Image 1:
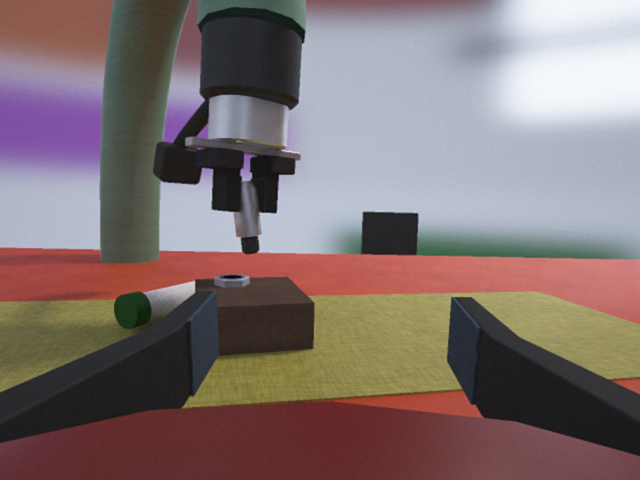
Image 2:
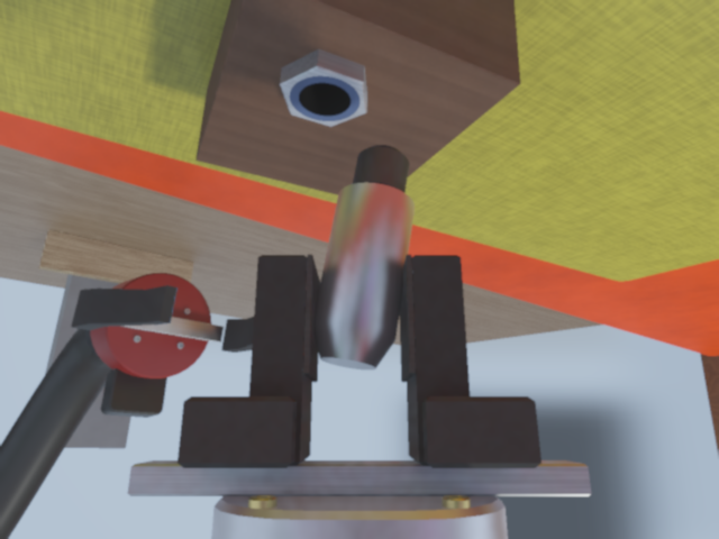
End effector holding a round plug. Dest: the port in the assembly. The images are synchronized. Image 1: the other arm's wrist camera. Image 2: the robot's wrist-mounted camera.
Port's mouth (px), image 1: (232, 277)
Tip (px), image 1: (251, 252)
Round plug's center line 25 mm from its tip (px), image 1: (247, 220)
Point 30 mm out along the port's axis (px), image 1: (232, 237)
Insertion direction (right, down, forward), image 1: [-0.03, 0.99, 0.11]
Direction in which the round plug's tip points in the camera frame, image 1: [0.09, 0.98, 0.17]
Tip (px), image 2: (384, 155)
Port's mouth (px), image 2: (324, 100)
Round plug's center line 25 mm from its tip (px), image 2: (369, 242)
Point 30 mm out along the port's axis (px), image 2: (318, 199)
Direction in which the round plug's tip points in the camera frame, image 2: [0.17, -0.93, 0.33]
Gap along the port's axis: 17 mm
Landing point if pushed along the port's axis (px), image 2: (385, 100)
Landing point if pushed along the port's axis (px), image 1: (250, 274)
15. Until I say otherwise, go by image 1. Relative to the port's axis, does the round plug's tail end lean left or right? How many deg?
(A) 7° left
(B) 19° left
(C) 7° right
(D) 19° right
A
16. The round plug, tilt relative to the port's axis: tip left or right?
Right
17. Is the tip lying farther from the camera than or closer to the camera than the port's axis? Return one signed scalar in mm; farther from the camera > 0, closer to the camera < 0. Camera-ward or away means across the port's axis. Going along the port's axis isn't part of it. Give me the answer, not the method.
9
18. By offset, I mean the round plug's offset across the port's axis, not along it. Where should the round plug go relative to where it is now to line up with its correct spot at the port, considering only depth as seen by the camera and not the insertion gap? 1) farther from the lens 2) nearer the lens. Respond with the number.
2
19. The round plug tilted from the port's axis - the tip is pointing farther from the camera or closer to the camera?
Farther
